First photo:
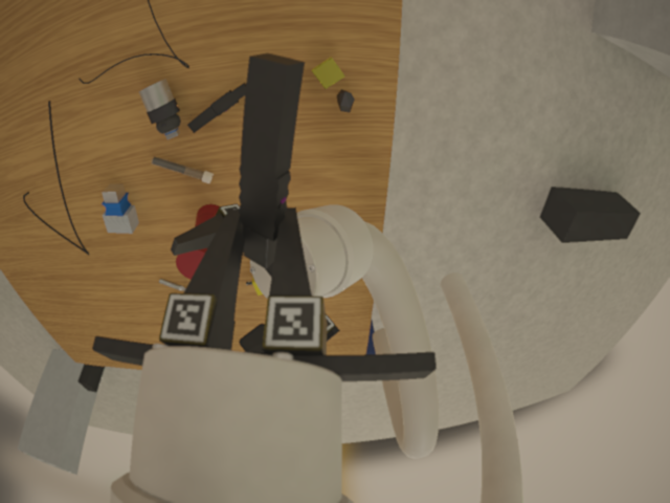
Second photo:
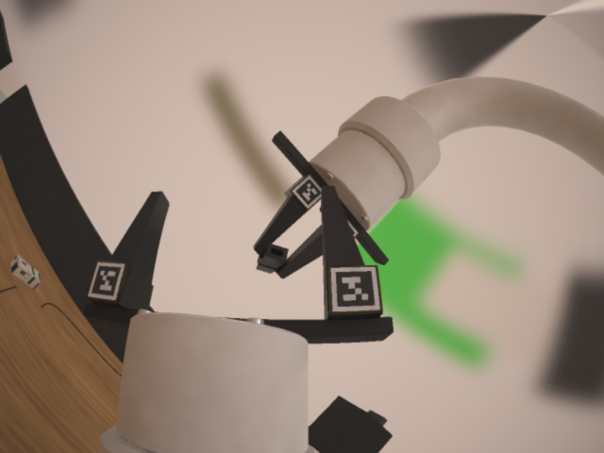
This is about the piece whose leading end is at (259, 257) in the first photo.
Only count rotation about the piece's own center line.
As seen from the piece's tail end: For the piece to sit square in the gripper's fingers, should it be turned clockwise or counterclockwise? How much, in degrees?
counterclockwise, 28°
